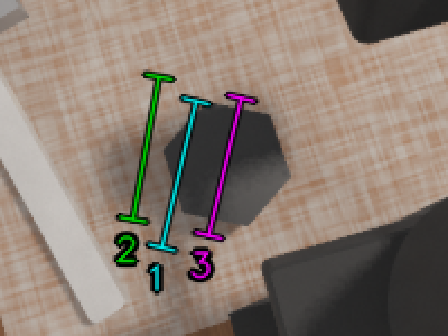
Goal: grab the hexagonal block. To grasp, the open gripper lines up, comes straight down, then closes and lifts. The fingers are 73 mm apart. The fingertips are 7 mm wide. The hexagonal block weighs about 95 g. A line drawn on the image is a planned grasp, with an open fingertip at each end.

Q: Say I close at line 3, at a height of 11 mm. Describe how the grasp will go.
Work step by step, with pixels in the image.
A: Open fingertips: (208, 235) and (241, 98)
Way in: clear.
The fingers overlap it by 30 mm from their tips.
Width at the pads: 54 mm
Once gripped, the pads press on it head-on.
Weight: about 95 g
Center of mass: (226, 165), 2 mm horizontally from the middle of where it's gripped
The pads can hold that.
Answer: It's held firmly, and lifts cleanly.
